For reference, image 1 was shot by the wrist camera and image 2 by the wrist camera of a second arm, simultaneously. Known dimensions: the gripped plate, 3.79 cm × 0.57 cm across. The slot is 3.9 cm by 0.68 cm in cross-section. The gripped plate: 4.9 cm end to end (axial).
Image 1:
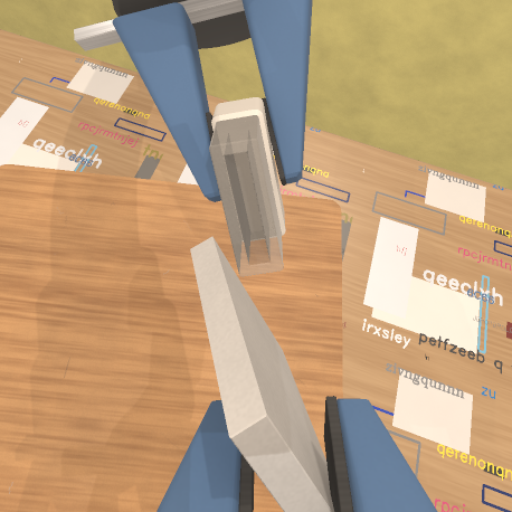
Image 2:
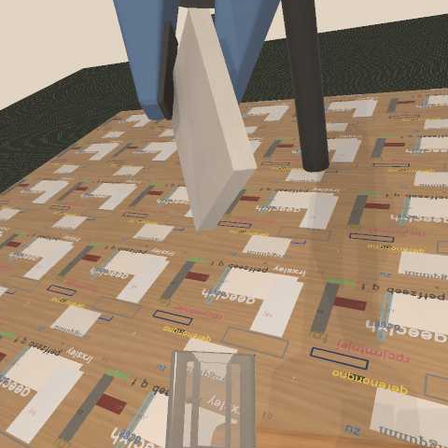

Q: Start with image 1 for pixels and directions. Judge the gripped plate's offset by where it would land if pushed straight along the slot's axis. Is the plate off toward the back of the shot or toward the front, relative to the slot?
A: Toward the back
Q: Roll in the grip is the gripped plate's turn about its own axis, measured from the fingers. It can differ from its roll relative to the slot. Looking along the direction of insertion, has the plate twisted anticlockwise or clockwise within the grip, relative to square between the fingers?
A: anticlockwise
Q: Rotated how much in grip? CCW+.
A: +25.8°
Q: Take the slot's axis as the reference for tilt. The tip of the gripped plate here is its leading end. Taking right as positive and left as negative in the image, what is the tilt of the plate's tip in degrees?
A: -13.9°
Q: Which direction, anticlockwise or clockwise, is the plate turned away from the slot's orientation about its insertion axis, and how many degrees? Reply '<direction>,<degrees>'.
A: anticlockwise,15.2
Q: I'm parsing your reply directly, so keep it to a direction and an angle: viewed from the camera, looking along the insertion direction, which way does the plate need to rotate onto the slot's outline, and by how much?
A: clockwise 15.2°
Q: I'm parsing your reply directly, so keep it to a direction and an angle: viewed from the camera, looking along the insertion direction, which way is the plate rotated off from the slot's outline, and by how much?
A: counterclockwise 15.2°
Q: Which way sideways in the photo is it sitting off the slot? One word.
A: left
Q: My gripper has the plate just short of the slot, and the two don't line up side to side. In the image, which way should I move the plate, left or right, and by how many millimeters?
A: Right, 0.7 mm
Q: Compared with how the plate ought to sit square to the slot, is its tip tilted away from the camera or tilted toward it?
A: Away from the camera
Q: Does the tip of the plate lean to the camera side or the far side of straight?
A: It leans to the far side, by 4.9°.
